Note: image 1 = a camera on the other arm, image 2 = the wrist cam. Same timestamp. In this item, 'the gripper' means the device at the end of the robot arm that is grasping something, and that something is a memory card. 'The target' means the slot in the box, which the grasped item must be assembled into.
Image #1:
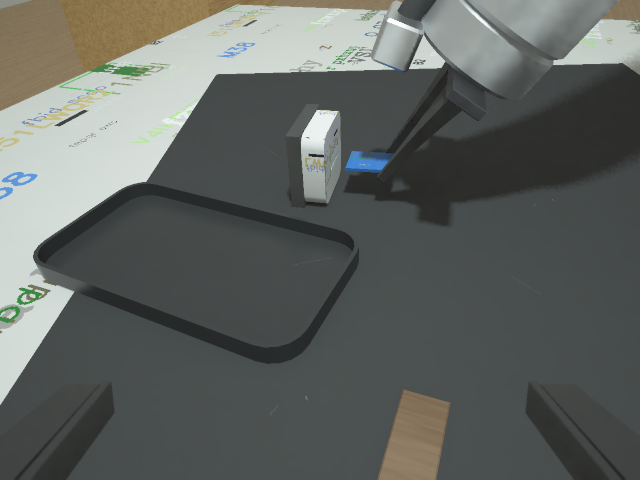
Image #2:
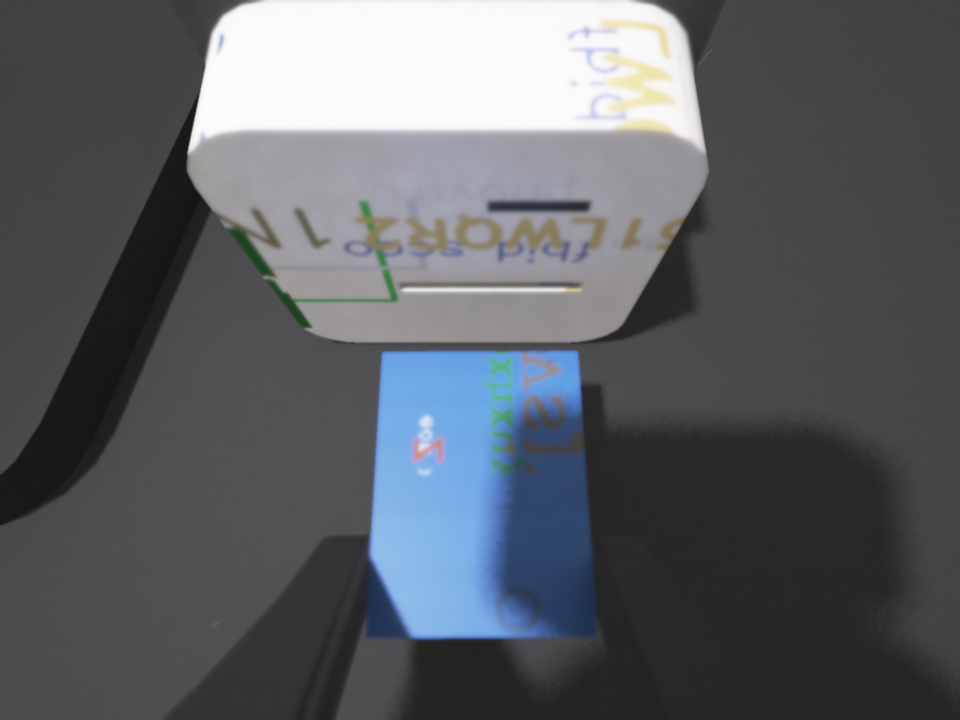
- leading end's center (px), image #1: (348, 160)
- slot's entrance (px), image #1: (334, 160)
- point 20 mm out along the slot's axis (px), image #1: (363, 162)
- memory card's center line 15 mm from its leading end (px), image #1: (370, 161)
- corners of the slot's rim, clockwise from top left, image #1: (338, 150), (338, 153), (330, 170), (330, 167)
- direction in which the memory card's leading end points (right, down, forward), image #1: [-0.97, -0.09, 0.22]
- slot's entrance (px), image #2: (490, 286)
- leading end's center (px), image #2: (480, 354)
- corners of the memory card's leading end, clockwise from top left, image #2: (382, 351), (577, 350), (574, 356), (385, 357)
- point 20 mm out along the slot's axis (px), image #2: (490, 435)
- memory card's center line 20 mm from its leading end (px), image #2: (480, 519)
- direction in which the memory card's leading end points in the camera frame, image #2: [-0.01, -0.94, 0.35]
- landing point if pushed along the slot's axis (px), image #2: (480, 282)
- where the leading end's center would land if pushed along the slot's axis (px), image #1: (334, 159)
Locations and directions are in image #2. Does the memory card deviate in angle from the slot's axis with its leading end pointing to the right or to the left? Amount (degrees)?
0°
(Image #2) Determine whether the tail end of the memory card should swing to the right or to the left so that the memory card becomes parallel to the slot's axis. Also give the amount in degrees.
0°
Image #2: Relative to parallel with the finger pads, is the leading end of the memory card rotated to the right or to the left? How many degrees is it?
0°
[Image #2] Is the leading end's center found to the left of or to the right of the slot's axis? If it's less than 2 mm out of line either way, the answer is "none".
none
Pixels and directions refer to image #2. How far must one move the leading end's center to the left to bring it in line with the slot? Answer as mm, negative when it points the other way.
-1
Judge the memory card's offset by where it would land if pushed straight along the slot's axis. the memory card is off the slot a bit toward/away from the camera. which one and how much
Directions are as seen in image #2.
toward, 1 mm
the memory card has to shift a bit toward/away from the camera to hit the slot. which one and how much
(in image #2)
away, 1 mm
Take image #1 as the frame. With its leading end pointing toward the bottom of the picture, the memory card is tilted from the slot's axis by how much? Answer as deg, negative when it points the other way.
1
